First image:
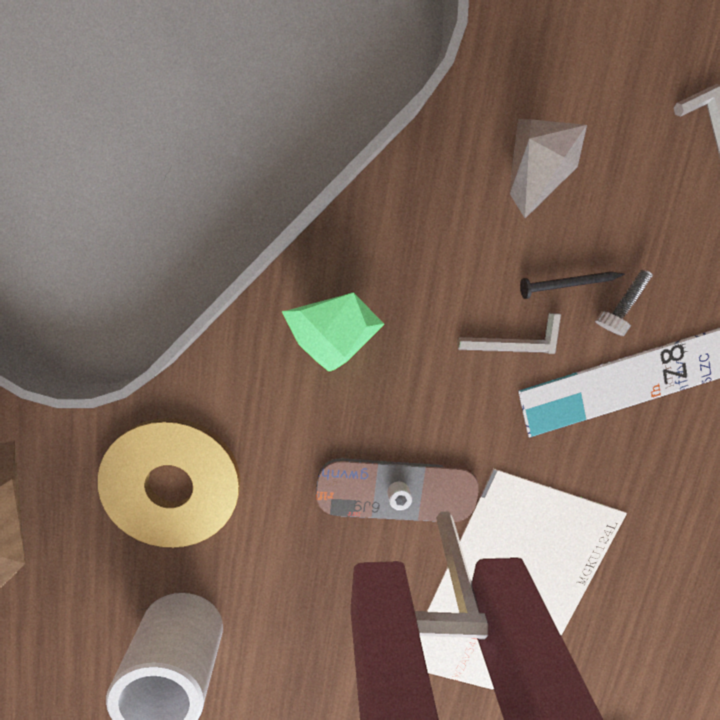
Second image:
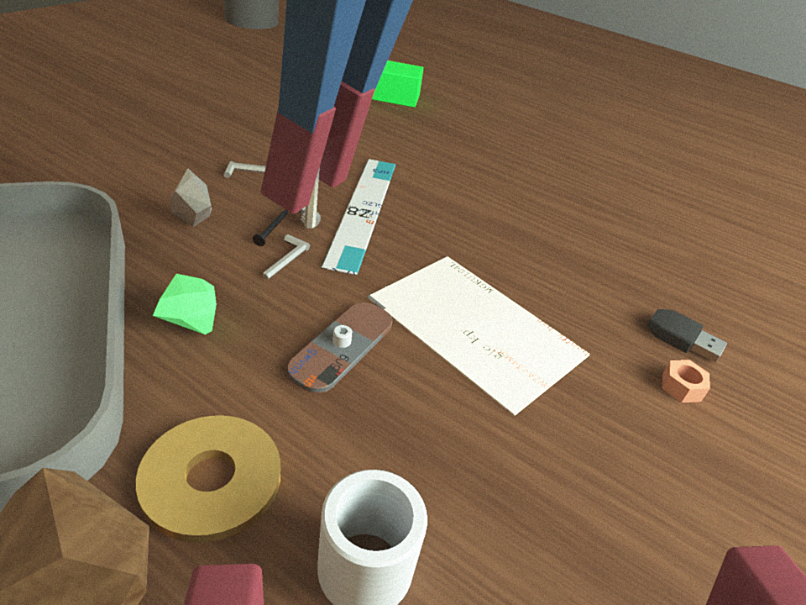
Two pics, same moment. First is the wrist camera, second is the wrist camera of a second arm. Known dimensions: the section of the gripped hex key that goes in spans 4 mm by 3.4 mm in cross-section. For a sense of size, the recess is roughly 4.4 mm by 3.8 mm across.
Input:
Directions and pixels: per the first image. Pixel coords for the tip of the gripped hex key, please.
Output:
(444, 517)

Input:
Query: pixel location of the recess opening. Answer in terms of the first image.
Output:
(401, 500)

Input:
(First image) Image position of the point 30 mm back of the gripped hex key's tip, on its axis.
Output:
(472, 622)

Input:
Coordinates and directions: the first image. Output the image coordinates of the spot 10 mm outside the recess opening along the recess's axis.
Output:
(406, 517)

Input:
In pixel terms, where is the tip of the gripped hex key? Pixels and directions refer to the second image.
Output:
(309, 225)

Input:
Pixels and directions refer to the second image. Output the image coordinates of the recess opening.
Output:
(342, 330)

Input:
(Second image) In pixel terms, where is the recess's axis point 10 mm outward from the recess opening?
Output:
(344, 312)

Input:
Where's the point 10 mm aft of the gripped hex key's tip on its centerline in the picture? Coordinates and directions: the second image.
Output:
(311, 204)

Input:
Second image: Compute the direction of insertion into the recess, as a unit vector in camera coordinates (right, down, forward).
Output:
[-0.13, 0.76, 0.64]

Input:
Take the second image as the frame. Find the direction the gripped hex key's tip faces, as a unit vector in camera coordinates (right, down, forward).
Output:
[-0.16, 0.68, 0.71]

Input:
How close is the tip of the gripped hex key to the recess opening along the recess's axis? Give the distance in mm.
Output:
41.1 mm

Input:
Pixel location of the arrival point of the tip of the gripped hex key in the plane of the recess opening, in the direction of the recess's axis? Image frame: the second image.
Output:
(307, 309)

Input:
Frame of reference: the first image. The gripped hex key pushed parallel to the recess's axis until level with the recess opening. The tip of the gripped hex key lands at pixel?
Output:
(412, 446)

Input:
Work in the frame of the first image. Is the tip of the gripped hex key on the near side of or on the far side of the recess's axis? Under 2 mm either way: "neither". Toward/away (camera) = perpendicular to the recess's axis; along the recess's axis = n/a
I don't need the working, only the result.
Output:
Near side

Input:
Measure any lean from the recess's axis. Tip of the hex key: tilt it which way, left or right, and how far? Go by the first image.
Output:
6° to the left

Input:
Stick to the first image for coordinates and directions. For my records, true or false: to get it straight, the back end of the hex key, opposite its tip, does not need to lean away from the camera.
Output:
True

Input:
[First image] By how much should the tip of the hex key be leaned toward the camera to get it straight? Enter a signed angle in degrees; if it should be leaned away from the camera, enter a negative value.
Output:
-3°
